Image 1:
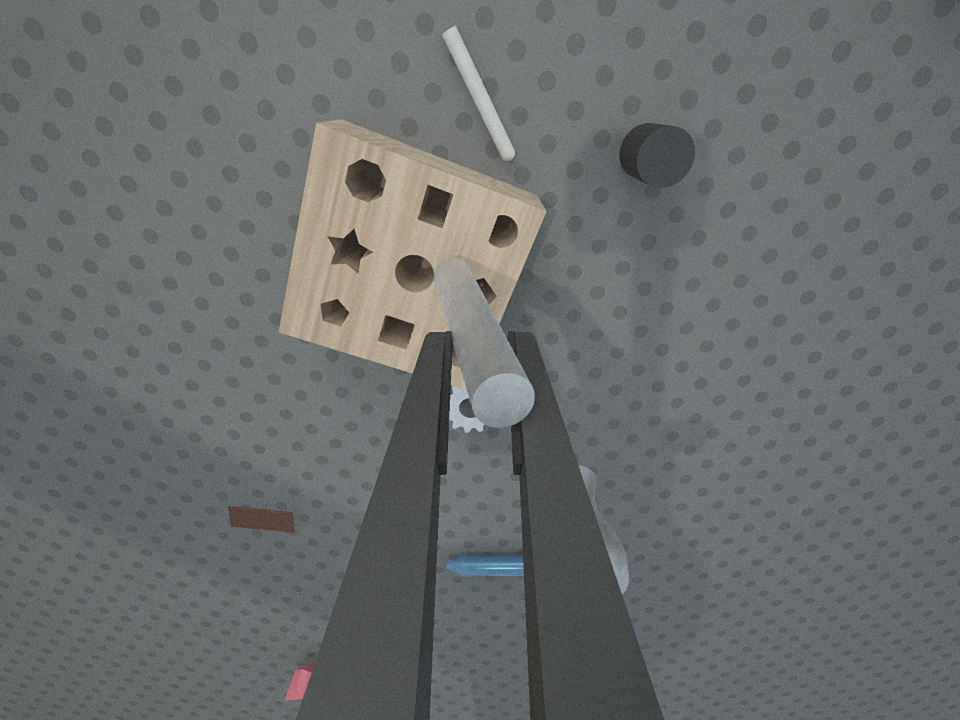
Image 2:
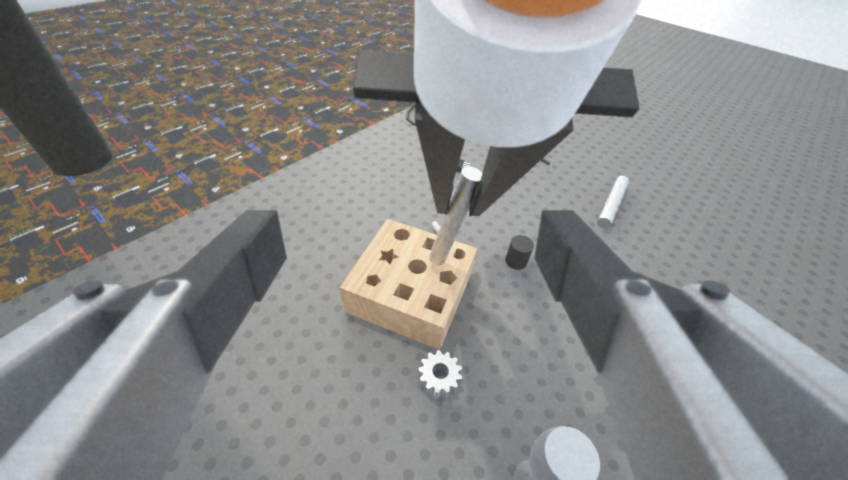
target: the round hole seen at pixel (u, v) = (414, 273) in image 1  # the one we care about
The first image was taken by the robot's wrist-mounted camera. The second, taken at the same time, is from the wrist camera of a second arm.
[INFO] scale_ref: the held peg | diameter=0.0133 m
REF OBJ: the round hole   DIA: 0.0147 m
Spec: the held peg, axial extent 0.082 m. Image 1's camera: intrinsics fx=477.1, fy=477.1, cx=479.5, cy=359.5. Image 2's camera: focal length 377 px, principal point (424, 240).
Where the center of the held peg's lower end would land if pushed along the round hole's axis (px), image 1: (453, 268)
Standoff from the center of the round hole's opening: 0.87 cm
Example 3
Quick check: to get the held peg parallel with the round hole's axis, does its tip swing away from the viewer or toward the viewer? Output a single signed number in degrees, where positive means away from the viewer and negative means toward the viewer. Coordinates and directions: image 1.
-3
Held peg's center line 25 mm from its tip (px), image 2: (446, 236)
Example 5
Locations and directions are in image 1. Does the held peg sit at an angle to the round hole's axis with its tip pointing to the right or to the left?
Left
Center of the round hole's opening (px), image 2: (417, 266)
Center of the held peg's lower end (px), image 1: (452, 275)
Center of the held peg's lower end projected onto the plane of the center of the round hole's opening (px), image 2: (436, 265)
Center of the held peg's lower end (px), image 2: (437, 258)
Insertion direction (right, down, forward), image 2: [-0.06, 0.68, 0.73]
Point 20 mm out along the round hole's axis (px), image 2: (418, 249)
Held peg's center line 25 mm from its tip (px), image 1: (462, 301)
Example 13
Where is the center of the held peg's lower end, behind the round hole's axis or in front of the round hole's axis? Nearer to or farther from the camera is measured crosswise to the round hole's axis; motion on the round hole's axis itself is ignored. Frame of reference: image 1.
In front
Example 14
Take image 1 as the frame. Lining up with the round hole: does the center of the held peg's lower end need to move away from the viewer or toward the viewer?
Away
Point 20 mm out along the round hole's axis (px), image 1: (407, 292)
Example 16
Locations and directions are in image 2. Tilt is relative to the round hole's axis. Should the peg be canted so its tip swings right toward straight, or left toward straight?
Right
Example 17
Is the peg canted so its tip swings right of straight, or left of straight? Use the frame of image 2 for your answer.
Left
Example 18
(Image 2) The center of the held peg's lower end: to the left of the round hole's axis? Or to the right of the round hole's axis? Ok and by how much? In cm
1.46 cm right
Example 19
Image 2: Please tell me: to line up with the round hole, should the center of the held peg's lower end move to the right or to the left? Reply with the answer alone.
Left
